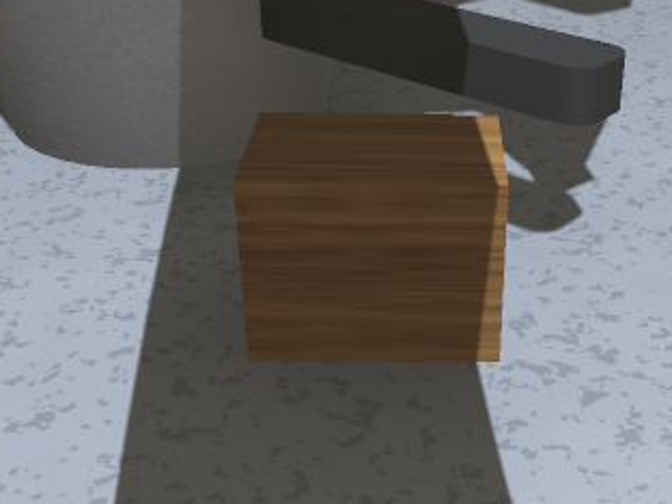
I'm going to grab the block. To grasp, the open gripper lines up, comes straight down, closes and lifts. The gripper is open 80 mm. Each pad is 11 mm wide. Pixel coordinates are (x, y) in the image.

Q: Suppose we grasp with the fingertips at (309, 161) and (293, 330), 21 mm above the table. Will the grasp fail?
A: No.
